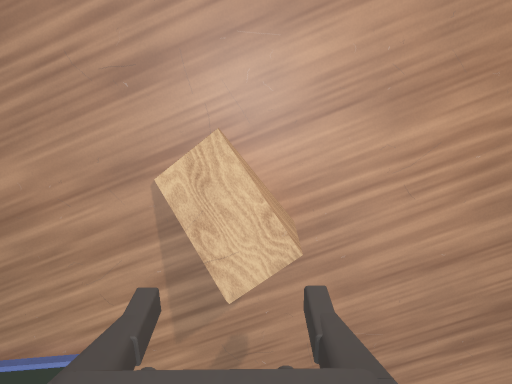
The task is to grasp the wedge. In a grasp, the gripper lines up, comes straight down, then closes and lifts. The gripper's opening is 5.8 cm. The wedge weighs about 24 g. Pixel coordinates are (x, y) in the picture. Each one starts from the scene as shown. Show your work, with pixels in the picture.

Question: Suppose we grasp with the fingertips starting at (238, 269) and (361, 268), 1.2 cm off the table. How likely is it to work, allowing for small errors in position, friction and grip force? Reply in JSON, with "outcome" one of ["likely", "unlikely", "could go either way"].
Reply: Way in: a finger hits the wedge at (235, 294).
Answer: {"outcome": "unlikely"}

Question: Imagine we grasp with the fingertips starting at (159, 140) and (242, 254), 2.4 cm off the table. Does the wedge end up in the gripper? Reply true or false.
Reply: Way in: a finger hits the wedge at (263, 274).
Answer: false
